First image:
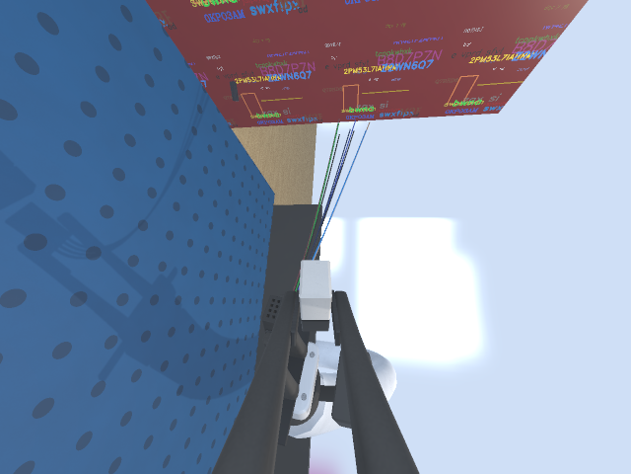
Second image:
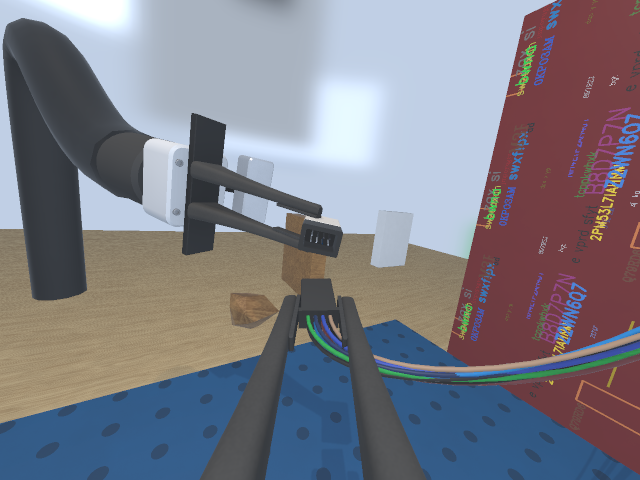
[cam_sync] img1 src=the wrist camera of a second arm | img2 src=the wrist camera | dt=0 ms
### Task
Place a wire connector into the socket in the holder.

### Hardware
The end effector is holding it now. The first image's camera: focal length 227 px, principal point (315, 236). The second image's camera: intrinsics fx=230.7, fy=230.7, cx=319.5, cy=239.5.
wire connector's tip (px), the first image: (273, 308)
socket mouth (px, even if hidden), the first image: (315, 312)
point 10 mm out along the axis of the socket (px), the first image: (315, 321)
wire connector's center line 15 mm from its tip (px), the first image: (274, 318)
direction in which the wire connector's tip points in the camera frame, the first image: [0.08, -0.65, -0.76]
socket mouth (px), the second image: (320, 240)
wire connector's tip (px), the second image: (315, 285)
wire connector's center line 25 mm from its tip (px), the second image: (318, 318)
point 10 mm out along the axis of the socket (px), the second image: (319, 247)
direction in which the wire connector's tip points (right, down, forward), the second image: [-0.06, -0.36, 0.93]
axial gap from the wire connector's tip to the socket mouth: 1.0 mm
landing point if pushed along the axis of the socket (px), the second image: (316, 284)
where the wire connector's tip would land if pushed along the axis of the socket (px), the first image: (273, 307)
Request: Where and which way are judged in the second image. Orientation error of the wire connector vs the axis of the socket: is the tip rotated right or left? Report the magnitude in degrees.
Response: left, 4°
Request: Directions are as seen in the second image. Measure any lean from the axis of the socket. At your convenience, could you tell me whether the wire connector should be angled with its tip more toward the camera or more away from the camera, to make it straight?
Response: Away
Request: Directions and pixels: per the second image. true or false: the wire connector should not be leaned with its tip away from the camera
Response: false
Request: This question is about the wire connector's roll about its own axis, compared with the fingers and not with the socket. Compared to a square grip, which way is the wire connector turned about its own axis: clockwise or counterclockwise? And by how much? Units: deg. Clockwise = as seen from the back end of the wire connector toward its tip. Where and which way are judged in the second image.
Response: 0°
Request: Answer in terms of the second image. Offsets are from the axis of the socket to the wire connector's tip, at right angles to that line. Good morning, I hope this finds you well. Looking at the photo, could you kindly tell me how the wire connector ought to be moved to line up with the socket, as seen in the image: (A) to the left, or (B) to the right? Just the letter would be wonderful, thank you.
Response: B
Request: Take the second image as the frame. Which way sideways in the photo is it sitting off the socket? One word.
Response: left
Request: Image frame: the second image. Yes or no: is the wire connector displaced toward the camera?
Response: No
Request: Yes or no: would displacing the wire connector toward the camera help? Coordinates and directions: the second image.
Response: Yes
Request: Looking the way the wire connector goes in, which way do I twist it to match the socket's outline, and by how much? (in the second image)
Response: Clockwise, 11°
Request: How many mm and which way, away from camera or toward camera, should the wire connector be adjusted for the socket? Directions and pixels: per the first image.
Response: 7.3 mm toward the camera.
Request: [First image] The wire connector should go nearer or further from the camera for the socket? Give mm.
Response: Nearer, 7.3 mm.
